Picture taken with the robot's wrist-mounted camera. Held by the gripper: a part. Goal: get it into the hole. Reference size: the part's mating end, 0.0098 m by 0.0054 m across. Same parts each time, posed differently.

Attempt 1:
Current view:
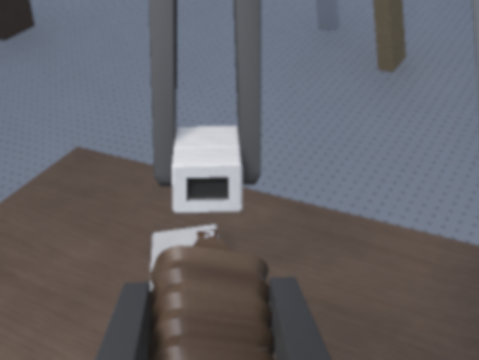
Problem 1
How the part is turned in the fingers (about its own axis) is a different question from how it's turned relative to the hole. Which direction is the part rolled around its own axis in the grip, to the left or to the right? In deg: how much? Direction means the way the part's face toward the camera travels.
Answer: 15° right

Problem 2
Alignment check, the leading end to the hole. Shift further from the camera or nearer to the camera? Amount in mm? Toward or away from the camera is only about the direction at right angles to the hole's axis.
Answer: 4.1 mm nearer

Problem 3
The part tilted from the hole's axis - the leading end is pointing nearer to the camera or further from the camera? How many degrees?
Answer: 20° nearer

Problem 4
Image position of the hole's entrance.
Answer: (207, 188)

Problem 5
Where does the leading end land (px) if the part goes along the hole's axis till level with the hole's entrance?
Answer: (208, 203)

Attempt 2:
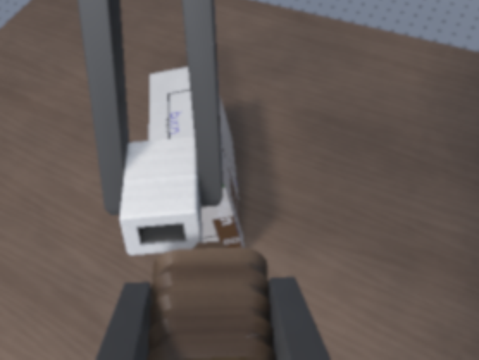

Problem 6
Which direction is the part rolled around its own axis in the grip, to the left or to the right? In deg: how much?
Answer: 0°

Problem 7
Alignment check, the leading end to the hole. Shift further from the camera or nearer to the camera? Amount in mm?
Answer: 3.9 mm nearer

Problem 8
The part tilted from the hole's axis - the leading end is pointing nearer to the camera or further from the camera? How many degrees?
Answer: 5° further

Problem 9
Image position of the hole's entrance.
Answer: (161, 234)

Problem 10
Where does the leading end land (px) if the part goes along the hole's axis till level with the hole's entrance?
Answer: (209, 245)

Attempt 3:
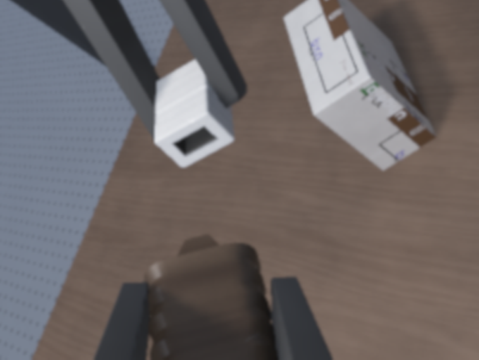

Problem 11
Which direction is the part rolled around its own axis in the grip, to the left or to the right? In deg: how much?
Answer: 10° left

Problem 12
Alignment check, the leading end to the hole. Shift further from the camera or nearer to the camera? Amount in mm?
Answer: 0.0 mm

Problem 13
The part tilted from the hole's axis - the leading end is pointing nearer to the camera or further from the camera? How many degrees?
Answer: 2° nearer

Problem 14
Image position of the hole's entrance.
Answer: (194, 141)

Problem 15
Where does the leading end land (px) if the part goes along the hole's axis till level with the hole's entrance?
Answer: (194, 141)

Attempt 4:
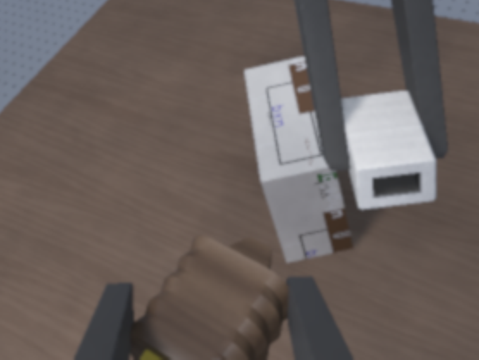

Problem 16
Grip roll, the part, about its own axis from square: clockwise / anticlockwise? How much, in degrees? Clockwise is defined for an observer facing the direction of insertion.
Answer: 5° anticlockwise

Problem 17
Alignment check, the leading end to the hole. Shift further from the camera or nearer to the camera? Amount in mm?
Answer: 8.3 mm nearer

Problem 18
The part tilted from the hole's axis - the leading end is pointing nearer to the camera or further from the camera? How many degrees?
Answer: 0°

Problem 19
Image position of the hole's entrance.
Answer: (396, 185)

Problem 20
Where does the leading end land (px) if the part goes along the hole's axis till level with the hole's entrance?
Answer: (259, 235)

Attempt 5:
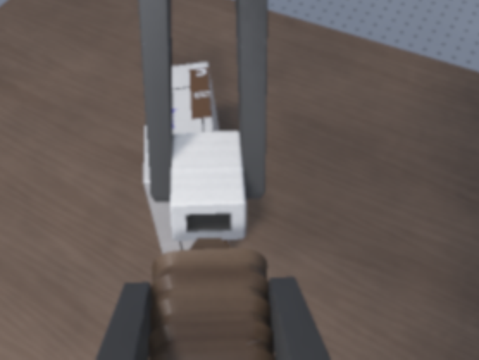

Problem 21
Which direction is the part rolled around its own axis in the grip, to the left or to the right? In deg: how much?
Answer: 0°

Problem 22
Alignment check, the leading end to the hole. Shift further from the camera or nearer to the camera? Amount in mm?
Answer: 0.0 mm

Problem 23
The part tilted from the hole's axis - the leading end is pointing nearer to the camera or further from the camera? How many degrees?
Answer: 0°

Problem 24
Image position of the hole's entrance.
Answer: (208, 222)

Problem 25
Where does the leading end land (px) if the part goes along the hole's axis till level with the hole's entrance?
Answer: (208, 222)

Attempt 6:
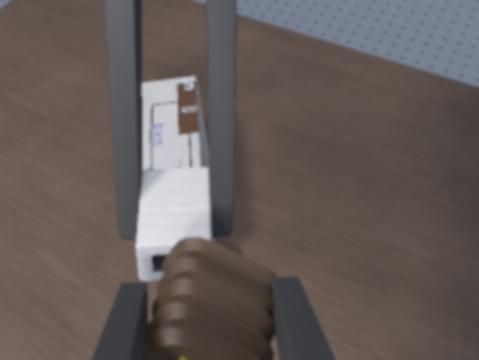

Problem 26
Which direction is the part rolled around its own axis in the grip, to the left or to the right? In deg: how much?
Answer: 27° right

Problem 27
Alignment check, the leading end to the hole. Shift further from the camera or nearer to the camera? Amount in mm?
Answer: 6.2 mm further

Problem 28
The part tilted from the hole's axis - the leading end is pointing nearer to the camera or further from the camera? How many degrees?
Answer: 5° further

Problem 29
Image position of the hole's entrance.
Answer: (175, 262)

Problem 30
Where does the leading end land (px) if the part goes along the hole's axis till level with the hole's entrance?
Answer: (225, 243)

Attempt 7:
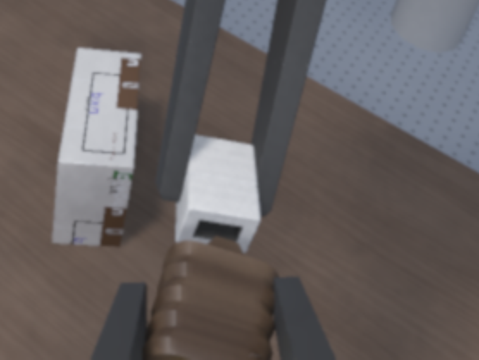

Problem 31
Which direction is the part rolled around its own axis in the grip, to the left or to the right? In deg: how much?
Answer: 15° right

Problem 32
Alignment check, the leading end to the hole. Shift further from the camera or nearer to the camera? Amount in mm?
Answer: 0.1 mm further

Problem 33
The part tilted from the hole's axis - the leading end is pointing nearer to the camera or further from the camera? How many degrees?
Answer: 2° further

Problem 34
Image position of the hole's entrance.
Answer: (217, 231)

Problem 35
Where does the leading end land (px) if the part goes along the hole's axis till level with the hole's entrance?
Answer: (225, 231)

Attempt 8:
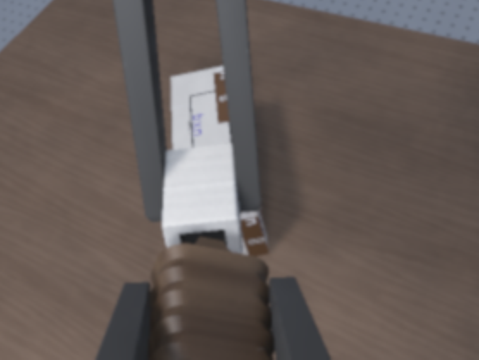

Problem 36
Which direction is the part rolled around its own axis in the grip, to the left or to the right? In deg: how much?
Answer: 17° right

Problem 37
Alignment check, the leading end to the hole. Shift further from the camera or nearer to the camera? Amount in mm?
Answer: 0.6 mm further

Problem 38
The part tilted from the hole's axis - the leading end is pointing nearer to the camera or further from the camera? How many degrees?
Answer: 2° further

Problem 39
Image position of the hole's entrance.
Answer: (203, 240)

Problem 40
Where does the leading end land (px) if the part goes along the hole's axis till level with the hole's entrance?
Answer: (209, 238)
